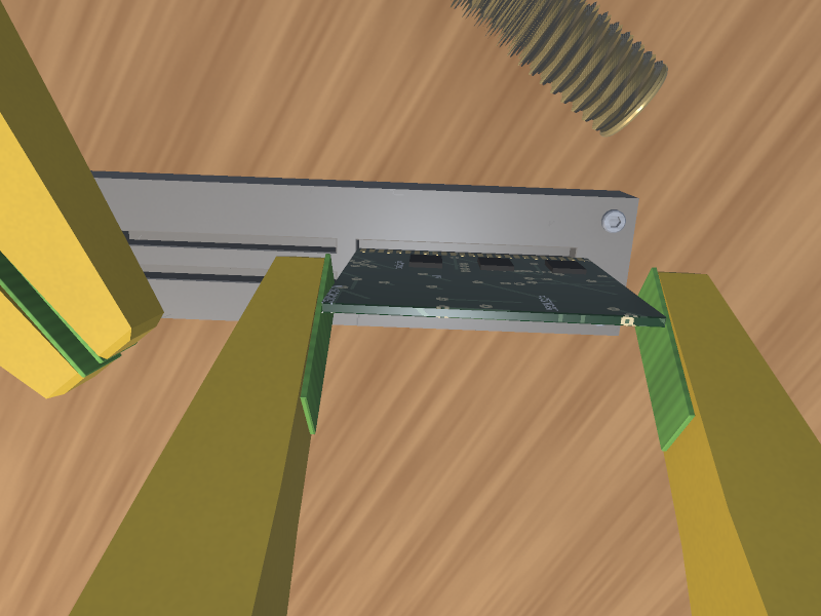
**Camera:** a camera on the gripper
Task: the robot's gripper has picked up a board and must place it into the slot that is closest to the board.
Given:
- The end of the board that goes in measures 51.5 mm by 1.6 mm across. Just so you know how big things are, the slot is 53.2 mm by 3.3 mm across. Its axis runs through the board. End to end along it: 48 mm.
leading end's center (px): (471, 256)
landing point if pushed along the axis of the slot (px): (468, 246)
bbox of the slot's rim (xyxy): [356, 239, 576, 261]
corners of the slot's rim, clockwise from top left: (356, 239), (576, 248), (574, 261), (356, 253)
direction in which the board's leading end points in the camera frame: [0.03, -0.26, 0.96]

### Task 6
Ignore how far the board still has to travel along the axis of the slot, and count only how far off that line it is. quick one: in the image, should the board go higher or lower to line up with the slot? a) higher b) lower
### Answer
b

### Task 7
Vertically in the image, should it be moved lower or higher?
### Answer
Lower
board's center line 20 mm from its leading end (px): (478, 275)
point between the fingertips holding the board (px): (486, 282)

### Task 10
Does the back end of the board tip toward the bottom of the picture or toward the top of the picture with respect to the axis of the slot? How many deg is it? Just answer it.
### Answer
2° up
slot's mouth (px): (466, 250)
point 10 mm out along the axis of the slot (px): (469, 260)
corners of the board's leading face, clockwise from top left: (360, 248), (584, 257), (583, 264), (360, 255)
